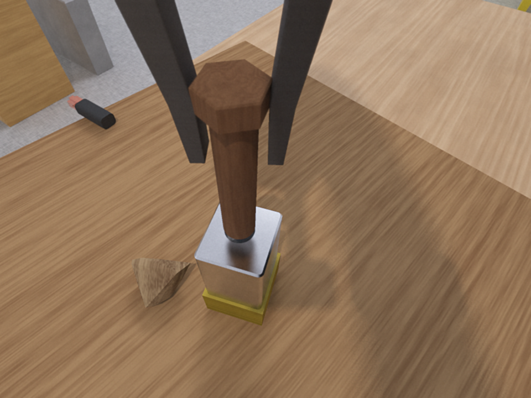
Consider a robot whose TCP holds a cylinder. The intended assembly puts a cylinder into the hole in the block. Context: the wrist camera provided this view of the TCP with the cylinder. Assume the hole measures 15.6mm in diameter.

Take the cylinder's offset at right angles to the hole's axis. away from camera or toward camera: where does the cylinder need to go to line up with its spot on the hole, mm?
away from camera, 3.8 mm
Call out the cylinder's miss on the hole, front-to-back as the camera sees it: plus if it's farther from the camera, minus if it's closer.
-3.8 mm
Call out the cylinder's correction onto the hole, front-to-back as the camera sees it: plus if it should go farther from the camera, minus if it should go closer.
+3.8 mm
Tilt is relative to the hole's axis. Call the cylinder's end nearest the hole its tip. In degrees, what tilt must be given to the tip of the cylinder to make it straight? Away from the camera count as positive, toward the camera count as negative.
-2°
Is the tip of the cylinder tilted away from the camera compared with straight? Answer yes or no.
yes
